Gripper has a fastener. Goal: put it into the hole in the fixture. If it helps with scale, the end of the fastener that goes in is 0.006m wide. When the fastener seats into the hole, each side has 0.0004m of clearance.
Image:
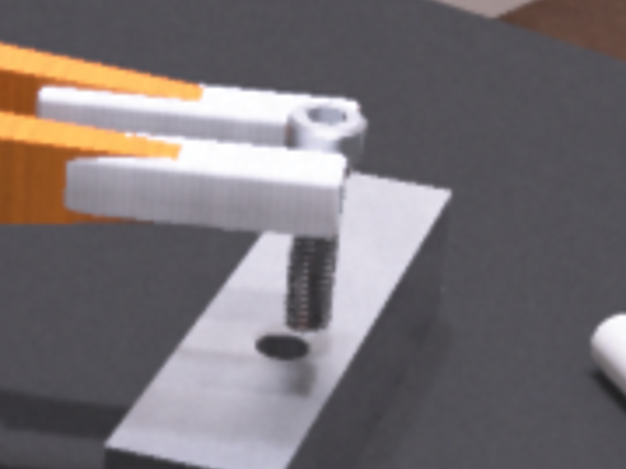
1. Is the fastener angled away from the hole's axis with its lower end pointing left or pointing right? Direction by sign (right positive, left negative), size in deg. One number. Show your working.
Lower end at (306, 323)
20 mm back along its center line: (320, 175)
If it were straight, that would be at (318, 173)
The difference has a component of 2.1 px right
At about 8.5 px/mm, that's 2.1 / 8.5 = 0.2 mm
Its upper end leans asin(0.2 / 20) = 1° that way, so its lower end points left
Answer: -1
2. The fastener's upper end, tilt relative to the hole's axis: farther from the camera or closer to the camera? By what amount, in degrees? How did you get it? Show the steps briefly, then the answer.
Lower end at (306, 323)
20 mm back along its center line: (320, 175)
If it were straight, that would be at (318, 173)
The difference has a component of 2.2 px closer to the camera
At about 3.49 px/mm, that's 2.2 / 3.49 = 0.6 mm
Its upper end leans asin(0.6 / 20) = 2° that way, so its lower end points farther from the camera
Answer: closer, 2°
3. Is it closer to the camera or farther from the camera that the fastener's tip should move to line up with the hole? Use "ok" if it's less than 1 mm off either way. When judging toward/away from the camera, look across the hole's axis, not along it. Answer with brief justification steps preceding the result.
Lower end at (306, 323), hole at (282, 346)
Gap along the axis ≈ 2.5 mm
Pushed straight in, it lands at (305, 341)
Its miss has a component of 7.3 px farther from the camera
Scale that way ≈ 3.9 px/mm
Offset = 7.3 / 3.9 = 1.9 mm
Answer: closer
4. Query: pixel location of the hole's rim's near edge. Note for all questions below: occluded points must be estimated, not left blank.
(281, 360)
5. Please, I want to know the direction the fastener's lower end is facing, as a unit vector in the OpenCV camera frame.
[-0.09, 0.88, 0.46]
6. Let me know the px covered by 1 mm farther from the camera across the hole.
3.9
